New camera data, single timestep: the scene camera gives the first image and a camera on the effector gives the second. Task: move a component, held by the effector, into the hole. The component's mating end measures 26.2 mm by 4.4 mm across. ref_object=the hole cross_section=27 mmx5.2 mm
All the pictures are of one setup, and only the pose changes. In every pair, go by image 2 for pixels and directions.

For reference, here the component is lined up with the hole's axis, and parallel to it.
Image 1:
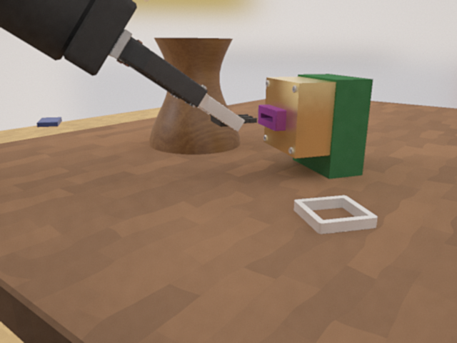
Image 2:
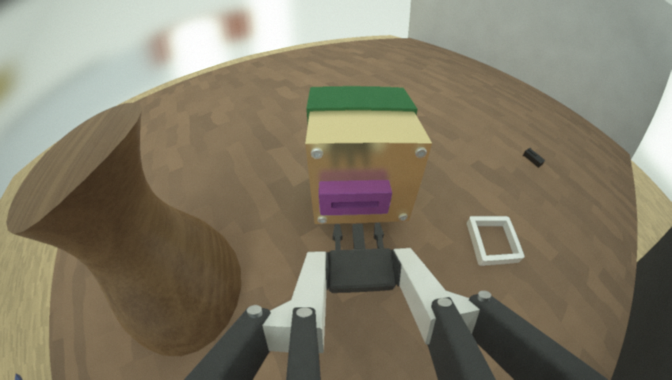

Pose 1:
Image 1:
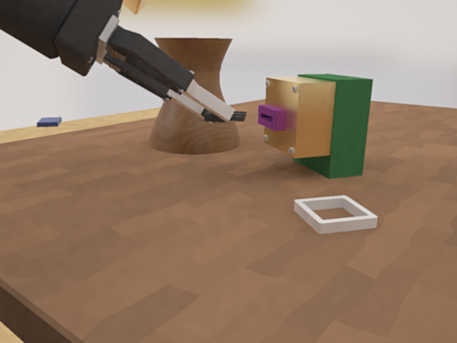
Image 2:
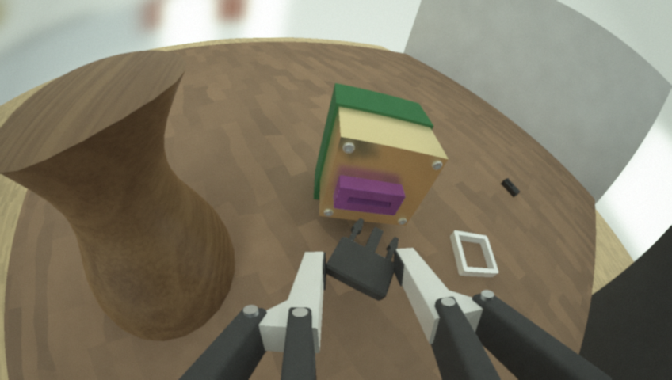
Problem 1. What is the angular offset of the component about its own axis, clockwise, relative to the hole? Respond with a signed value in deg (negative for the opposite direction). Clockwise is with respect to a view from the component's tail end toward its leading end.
3
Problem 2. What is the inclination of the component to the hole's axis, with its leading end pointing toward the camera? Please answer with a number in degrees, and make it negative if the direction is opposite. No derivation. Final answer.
-13
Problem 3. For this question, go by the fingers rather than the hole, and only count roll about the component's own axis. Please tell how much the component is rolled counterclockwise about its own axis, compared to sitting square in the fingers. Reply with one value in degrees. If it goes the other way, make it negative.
-18
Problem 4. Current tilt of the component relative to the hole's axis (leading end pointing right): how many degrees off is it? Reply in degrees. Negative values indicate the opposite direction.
23
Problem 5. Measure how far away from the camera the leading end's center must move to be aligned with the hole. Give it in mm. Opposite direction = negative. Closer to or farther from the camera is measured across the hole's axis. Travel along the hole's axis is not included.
1.7
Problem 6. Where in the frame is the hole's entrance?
(369, 202)
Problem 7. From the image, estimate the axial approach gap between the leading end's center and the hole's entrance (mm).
22.0 mm

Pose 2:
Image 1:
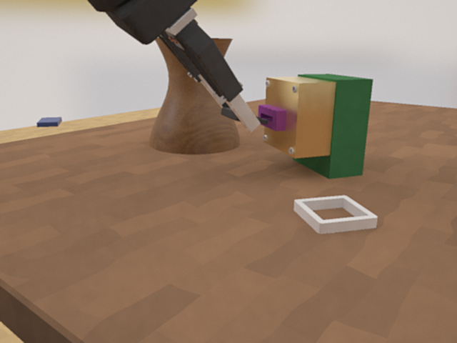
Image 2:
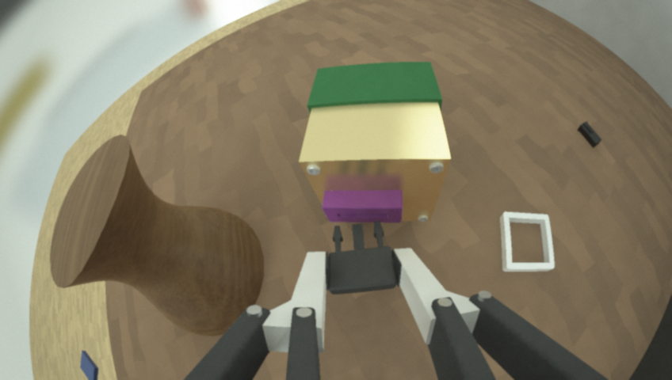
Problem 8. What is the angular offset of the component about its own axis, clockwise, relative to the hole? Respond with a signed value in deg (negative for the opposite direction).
2
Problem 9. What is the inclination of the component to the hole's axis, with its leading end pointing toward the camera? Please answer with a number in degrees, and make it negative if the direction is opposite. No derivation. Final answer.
-15
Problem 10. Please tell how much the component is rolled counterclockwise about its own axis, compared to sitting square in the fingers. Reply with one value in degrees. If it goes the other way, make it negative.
8
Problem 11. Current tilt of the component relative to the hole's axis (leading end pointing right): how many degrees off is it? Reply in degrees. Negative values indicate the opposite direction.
-8
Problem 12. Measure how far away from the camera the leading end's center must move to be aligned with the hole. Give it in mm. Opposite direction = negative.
-3.0
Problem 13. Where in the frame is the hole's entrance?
(363, 215)
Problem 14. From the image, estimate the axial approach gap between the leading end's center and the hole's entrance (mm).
4.6 mm

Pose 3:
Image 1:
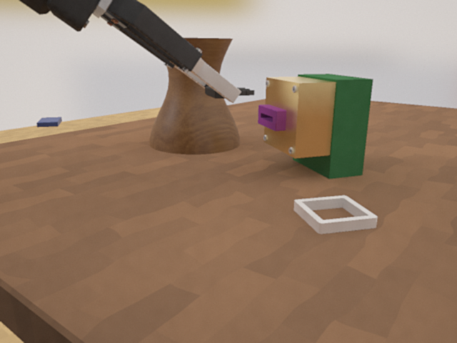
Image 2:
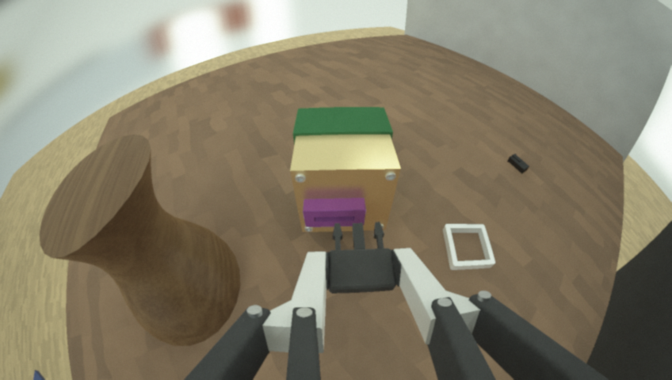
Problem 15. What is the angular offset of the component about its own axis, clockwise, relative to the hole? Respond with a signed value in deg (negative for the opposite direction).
0
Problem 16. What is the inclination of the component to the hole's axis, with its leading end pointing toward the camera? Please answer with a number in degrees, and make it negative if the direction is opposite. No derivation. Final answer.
0
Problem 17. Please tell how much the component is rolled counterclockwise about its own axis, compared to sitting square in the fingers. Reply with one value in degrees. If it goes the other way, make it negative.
0
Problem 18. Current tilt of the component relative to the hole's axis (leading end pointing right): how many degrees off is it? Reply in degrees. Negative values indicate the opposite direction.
0
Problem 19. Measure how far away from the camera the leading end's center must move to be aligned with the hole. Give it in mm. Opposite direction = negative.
25.6
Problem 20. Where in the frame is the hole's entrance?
(334, 219)
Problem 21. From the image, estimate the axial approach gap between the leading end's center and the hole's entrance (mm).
23.3 mm

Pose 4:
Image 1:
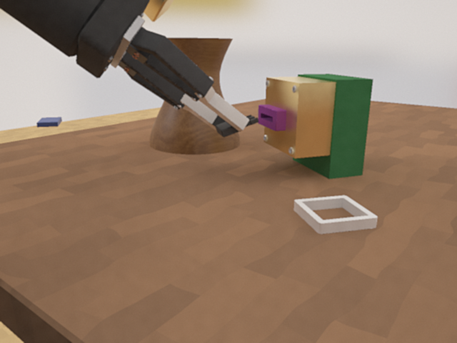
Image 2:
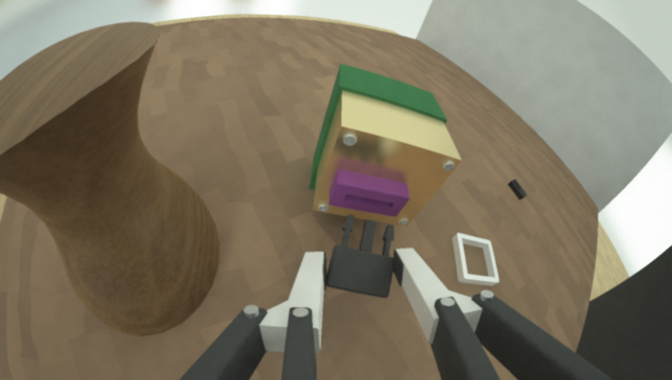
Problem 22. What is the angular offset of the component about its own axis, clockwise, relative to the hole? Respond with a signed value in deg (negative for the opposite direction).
-4
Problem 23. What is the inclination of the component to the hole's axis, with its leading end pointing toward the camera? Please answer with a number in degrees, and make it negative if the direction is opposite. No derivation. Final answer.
15
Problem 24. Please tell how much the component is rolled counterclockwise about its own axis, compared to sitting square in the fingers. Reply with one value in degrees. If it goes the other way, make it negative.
-9
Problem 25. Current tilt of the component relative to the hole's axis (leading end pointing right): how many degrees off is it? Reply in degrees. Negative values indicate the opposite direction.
13
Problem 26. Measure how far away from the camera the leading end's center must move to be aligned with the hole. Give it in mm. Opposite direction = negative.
0.0
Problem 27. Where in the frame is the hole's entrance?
(369, 201)
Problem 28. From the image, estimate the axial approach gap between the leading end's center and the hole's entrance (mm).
12.0 mm

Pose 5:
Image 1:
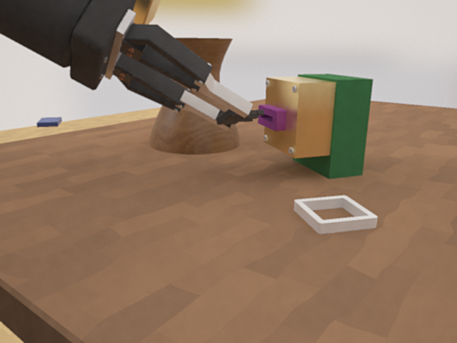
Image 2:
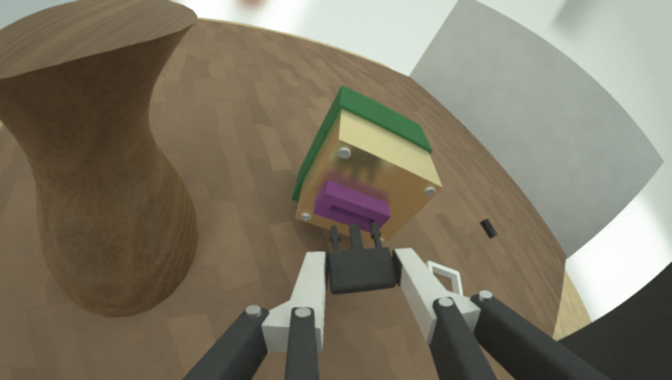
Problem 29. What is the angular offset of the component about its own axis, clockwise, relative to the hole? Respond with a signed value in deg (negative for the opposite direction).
-26
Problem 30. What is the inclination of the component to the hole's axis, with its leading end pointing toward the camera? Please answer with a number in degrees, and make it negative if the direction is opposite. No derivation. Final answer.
1
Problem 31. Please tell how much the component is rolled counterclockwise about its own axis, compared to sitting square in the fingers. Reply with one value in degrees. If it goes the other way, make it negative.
0
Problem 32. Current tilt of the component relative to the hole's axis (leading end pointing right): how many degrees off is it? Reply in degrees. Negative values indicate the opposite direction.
-8
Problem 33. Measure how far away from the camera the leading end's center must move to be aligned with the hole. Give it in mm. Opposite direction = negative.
1.9
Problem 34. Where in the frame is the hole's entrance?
(352, 215)
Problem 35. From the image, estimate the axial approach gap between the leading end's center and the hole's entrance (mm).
9.3 mm
